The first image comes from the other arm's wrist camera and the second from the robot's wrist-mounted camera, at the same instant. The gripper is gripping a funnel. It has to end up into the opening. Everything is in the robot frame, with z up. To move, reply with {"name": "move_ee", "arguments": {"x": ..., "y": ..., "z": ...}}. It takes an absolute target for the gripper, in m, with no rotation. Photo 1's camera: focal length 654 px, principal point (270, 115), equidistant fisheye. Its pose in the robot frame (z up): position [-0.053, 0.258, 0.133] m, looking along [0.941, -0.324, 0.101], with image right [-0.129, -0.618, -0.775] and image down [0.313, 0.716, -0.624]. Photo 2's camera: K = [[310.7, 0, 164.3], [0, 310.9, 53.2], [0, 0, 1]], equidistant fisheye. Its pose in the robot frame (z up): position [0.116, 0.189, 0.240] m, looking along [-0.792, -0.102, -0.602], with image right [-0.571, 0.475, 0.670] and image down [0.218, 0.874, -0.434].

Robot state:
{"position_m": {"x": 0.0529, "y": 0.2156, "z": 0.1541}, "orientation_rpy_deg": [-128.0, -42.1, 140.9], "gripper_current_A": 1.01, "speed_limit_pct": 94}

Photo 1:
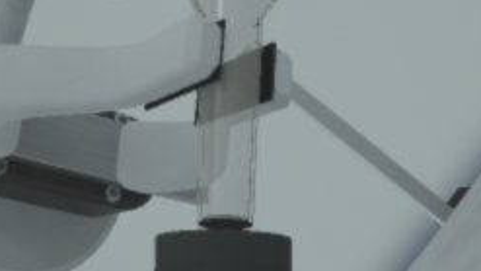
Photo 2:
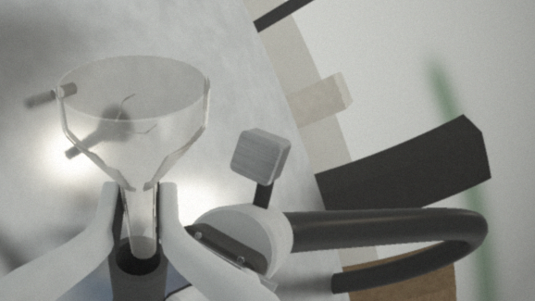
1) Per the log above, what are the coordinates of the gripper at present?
{"x": 0.0529, "y": 0.2156, "z": 0.1541}

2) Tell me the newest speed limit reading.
94%
